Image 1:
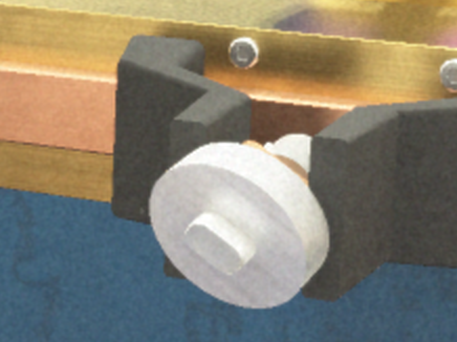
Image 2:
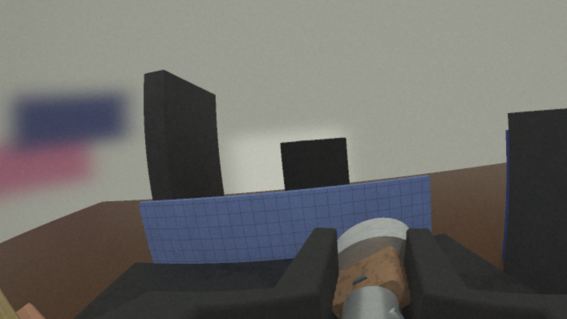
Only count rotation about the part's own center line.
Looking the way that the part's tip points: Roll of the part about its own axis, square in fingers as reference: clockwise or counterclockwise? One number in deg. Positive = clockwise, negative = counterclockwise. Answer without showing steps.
-32

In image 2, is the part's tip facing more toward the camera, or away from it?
Away

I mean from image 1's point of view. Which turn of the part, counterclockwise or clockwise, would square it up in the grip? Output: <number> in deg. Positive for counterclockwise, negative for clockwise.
+32

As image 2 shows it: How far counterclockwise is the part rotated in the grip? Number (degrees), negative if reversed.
+32
